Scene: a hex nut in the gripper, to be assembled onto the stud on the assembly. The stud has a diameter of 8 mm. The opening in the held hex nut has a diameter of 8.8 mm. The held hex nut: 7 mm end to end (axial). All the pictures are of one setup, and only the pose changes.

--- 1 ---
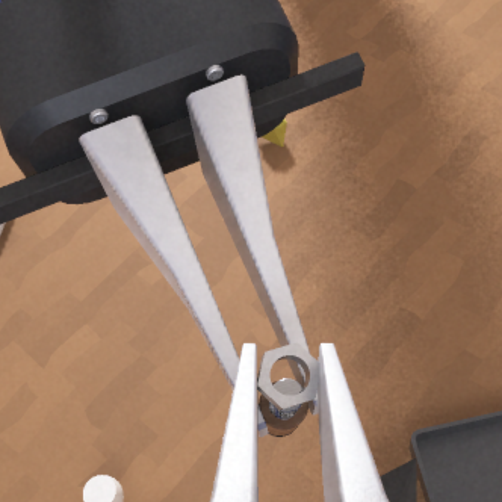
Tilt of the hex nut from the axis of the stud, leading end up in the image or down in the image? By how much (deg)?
1.2° up
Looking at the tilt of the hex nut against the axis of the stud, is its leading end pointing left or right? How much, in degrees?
5.1° left
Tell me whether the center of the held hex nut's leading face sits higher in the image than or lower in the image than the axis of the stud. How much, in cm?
0.4 cm higher

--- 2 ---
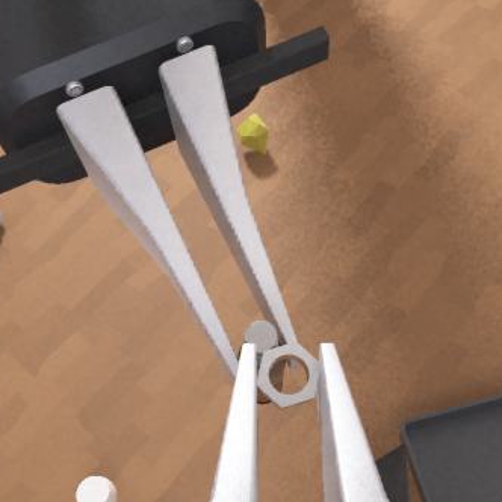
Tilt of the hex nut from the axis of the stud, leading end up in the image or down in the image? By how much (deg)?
1.9° up
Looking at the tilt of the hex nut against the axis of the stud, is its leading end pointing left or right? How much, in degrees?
0.7° left
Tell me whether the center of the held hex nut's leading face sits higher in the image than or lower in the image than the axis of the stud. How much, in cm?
1.1 cm lower

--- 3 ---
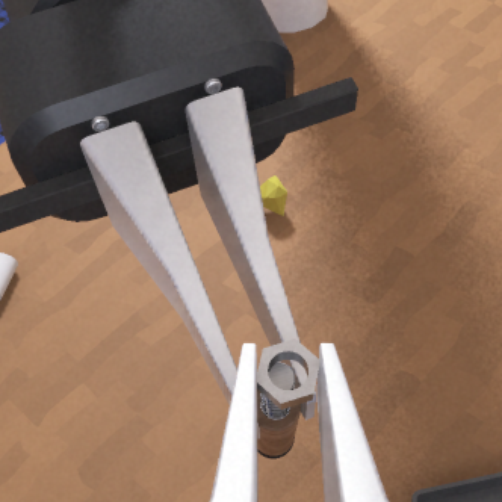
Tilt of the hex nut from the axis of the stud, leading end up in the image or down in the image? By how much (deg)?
0.0°
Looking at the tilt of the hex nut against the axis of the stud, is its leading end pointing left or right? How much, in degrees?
1.4° right
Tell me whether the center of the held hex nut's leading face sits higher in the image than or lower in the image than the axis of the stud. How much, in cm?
0.0 cm

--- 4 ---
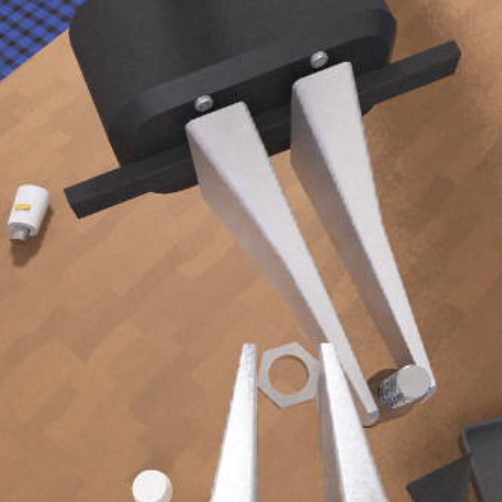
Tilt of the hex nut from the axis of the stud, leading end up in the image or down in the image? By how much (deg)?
0.0°
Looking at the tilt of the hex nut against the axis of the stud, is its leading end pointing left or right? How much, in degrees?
0.0°
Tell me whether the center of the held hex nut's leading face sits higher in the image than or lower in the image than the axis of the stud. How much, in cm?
0.1 cm higher

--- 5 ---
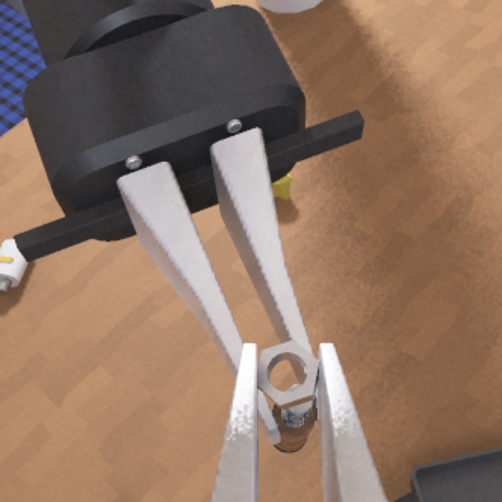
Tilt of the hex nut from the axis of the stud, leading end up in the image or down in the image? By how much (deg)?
0.3° down
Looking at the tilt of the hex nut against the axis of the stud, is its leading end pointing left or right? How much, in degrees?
6.4° right
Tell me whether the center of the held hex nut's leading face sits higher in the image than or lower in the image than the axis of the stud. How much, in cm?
0.0 cm

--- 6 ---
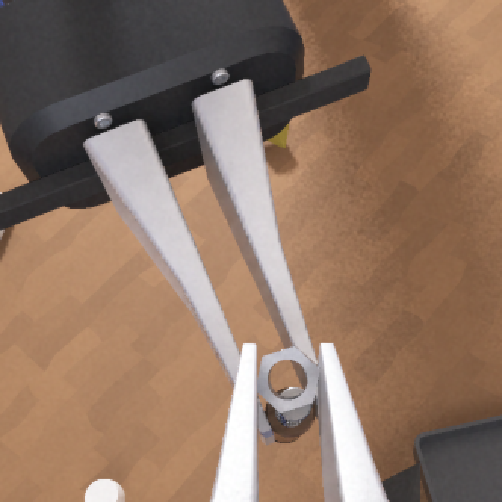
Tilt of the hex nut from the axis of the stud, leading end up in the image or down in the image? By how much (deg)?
10.0° up
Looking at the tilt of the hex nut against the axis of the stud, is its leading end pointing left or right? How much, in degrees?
5.2° right
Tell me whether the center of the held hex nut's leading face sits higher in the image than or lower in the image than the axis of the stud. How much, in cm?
0.6 cm higher

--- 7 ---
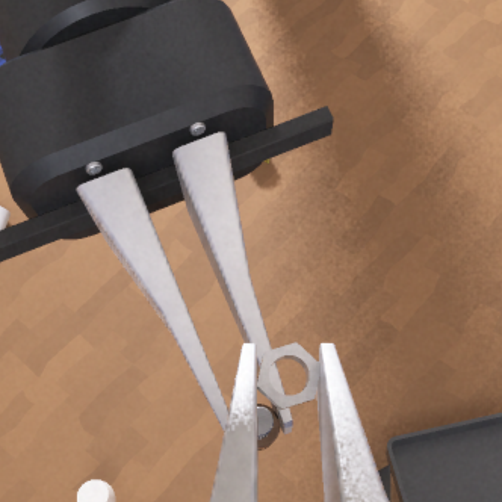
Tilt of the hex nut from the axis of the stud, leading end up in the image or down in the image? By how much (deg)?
0.8° up
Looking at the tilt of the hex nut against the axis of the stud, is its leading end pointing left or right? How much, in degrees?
1.9° left
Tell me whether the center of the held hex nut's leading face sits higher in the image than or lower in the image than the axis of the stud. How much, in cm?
0.8 cm higher

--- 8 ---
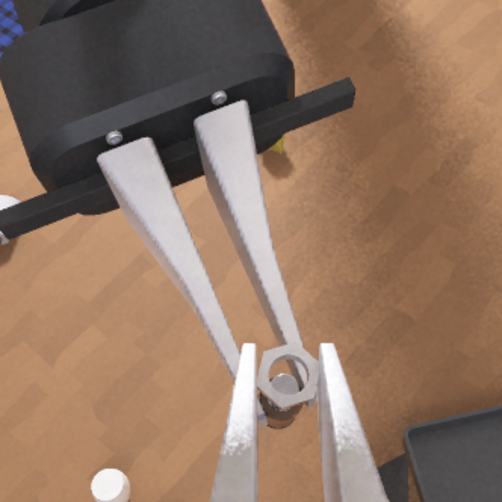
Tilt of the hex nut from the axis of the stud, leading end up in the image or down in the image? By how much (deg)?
0.0°
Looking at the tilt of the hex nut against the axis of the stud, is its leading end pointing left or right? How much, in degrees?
0.0°
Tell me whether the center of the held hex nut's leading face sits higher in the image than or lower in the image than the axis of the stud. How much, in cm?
0.0 cm
